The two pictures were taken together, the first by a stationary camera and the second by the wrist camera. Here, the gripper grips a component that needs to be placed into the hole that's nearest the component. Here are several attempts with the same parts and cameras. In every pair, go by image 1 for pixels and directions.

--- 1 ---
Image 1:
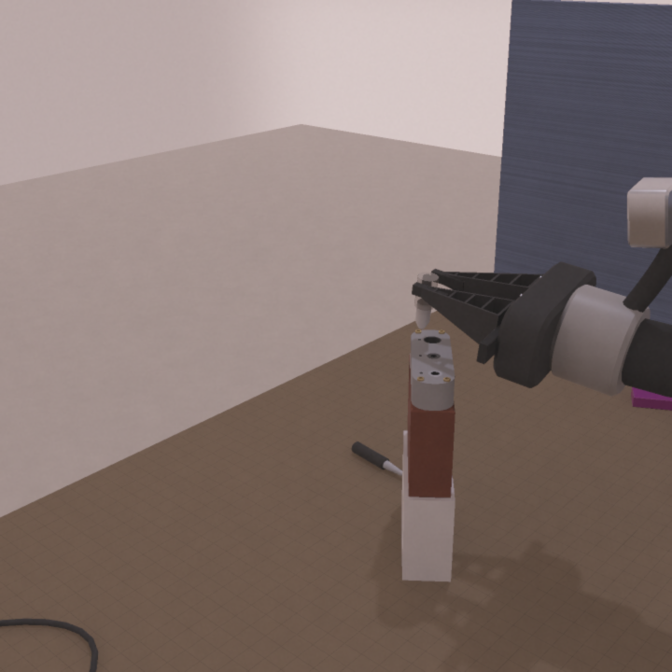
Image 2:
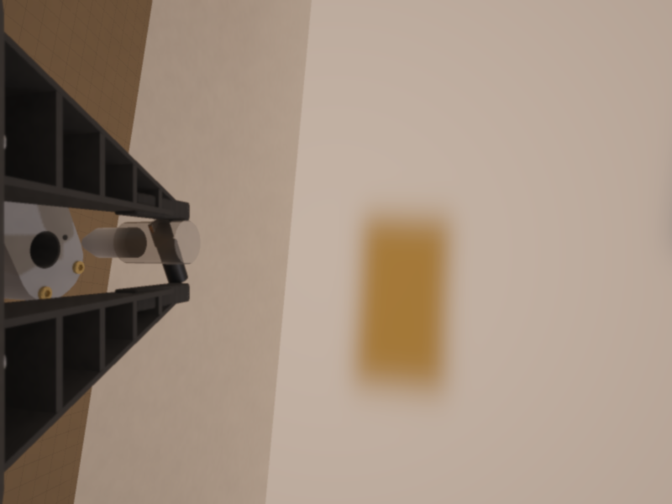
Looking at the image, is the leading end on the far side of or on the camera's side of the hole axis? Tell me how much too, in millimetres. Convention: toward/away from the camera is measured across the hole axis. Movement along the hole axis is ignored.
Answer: 0.8 mm to the far side
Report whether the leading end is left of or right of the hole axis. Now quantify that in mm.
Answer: 8.2 mm left

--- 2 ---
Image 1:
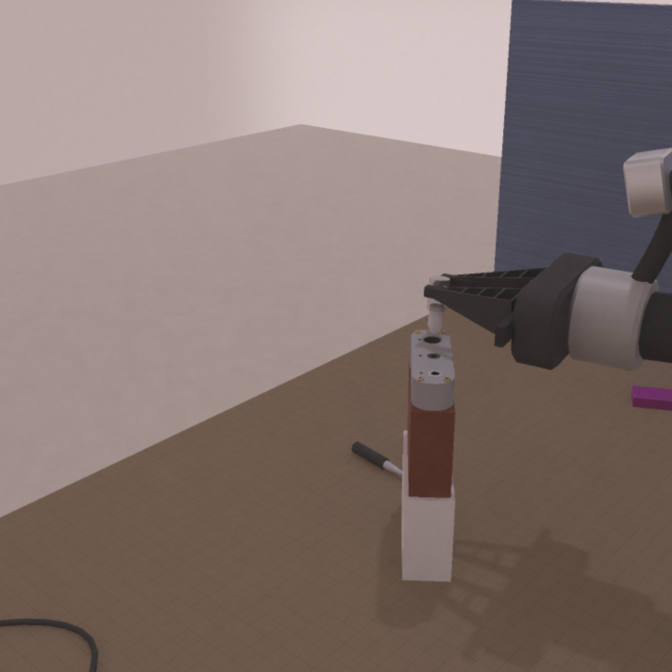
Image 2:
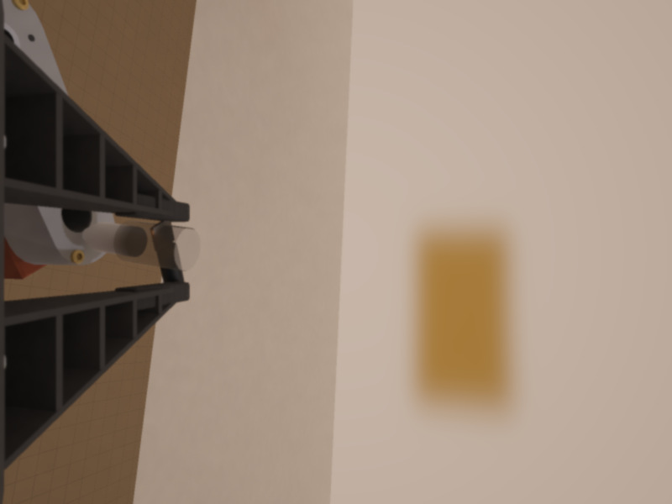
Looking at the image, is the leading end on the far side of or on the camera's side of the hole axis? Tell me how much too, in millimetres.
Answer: 7.2 mm to the far side
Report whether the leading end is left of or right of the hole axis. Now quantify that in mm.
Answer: 1.3 mm right

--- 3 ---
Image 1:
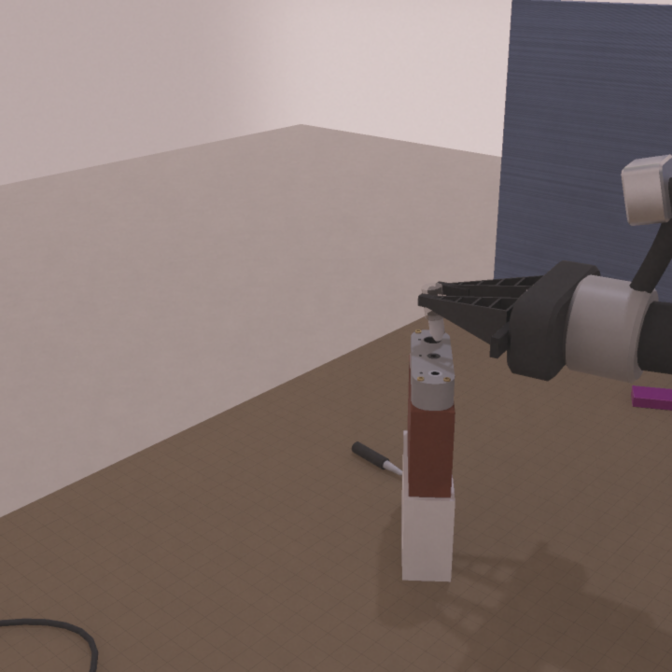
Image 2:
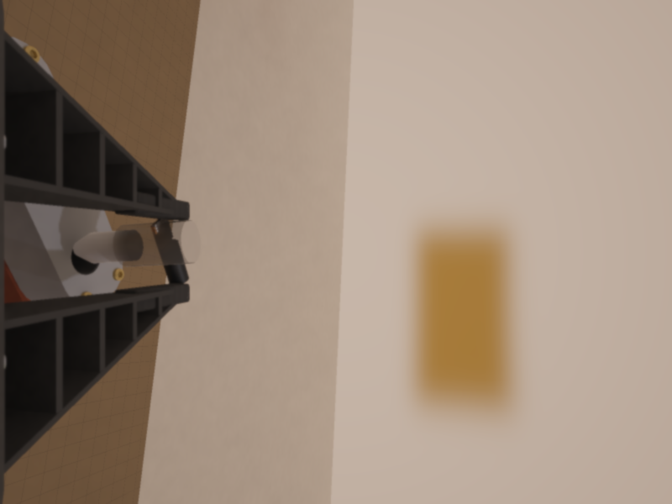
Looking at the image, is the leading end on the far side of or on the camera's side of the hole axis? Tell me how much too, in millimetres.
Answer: 5.0 mm to the camera's side
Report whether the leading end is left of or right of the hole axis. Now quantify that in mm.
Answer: 4.2 mm right

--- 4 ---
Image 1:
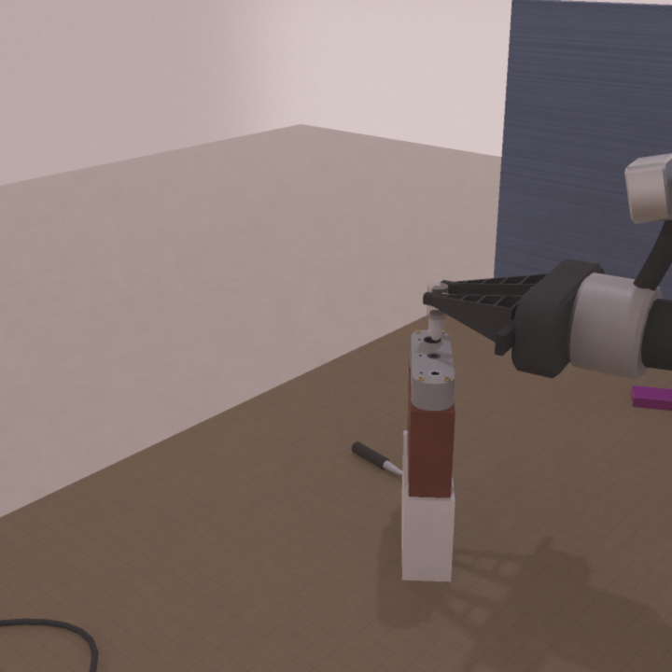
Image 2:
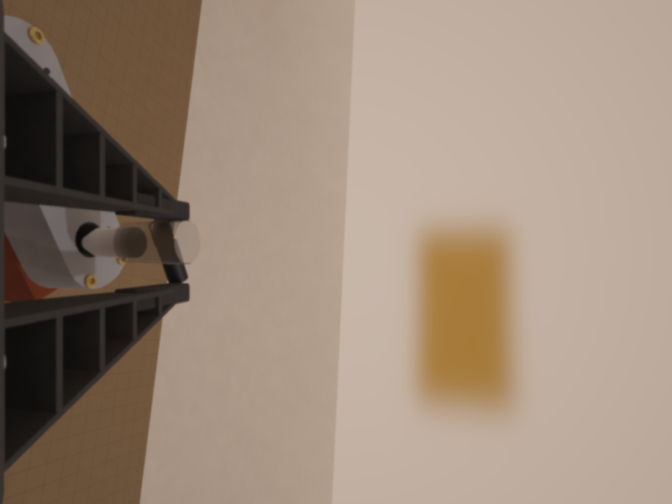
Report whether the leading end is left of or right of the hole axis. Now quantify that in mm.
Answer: 2.3 mm right

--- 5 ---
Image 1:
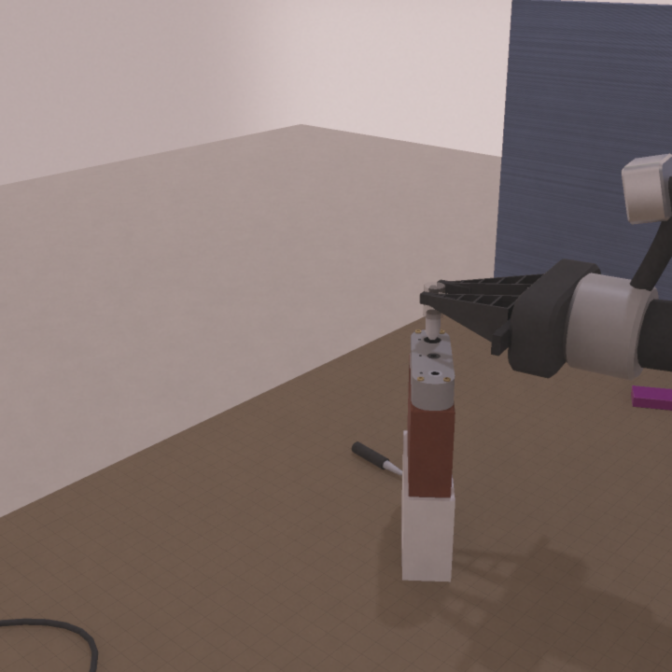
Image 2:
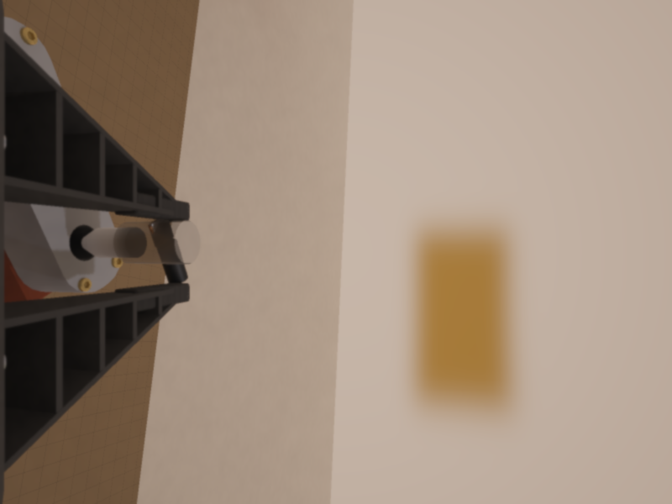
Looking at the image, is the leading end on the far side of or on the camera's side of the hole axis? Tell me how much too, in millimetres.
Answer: 0.0 mm
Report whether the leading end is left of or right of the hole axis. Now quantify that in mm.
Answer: 0.0 mm

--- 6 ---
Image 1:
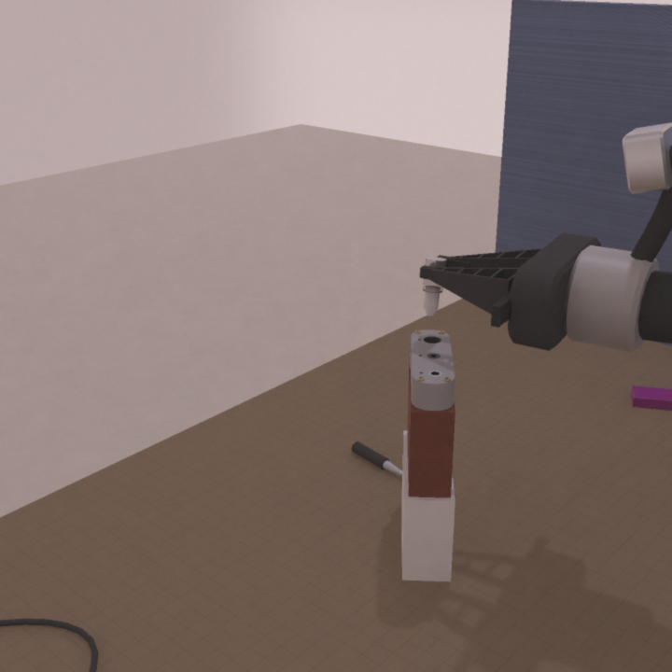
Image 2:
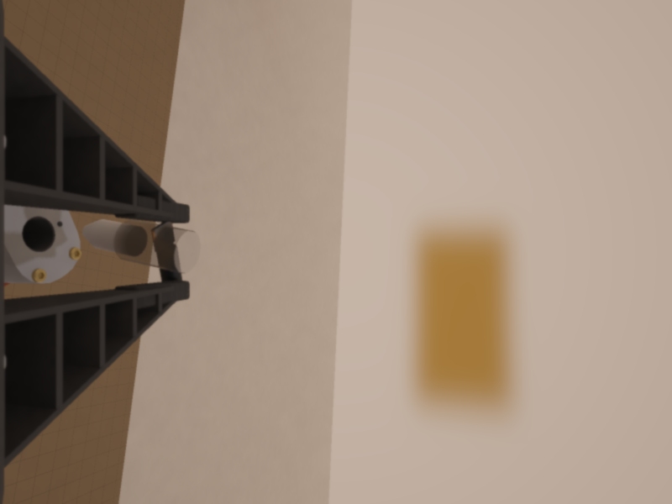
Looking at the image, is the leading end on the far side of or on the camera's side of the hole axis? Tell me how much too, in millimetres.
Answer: 0.0 mm
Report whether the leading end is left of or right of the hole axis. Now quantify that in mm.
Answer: 2.3 mm left
